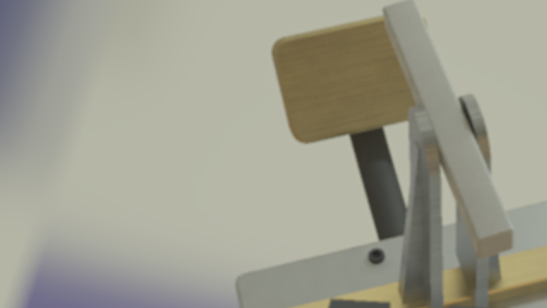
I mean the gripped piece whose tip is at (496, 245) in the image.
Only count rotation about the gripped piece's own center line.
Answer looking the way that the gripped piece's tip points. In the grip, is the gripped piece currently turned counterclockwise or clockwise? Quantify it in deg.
4° clockwise
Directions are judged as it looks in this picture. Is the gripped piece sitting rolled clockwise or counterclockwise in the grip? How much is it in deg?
4° counterclockwise
